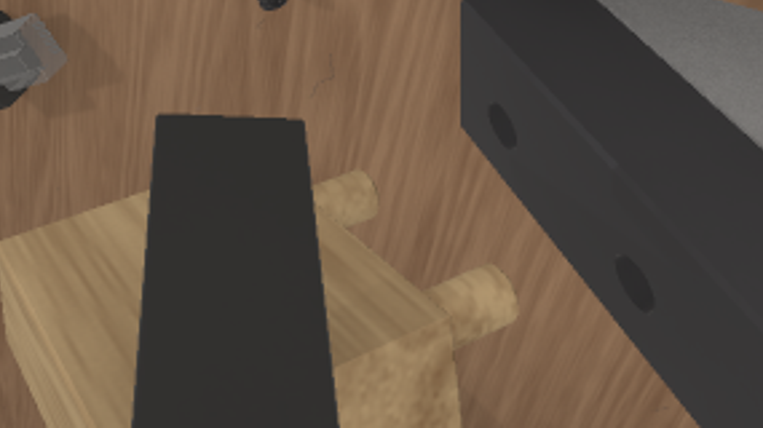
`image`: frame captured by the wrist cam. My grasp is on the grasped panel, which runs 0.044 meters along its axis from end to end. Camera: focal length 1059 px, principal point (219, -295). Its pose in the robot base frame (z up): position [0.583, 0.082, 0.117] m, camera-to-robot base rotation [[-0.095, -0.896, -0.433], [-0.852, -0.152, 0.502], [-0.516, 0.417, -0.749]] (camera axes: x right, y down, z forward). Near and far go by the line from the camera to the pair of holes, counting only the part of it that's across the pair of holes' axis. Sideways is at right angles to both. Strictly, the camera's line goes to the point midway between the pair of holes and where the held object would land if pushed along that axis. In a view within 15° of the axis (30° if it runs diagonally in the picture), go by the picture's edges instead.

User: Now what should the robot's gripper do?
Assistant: Swing the grasped panel's rear end 10° away from the viewer, pivoting on its leading end. Roll it 21° clockwise, as seen from its rear end. Shift the grasped panel 2 mm toward the bottom of the picture and 5 mm away from the viewer. Then push it straight in.
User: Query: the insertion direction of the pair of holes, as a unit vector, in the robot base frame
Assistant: [0.00, -0.60, -0.80]
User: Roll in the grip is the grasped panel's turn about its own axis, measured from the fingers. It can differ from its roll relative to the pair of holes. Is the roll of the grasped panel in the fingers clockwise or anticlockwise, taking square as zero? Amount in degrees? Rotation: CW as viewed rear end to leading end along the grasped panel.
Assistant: anticlockwise, 21°
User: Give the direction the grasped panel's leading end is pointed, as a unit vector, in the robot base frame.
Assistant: [-0.16, -0.53, -0.83]
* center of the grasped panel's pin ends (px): (430, 236)
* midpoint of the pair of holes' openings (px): (562, 198)
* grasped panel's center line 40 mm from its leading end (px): (89, 377)
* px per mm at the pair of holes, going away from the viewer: 3.5
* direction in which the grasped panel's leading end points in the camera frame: [0.90, -0.12, 0.43]
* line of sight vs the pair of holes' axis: 65°
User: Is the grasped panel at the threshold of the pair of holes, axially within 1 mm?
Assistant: no
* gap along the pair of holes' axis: 19 mm
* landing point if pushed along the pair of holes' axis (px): (569, 174)
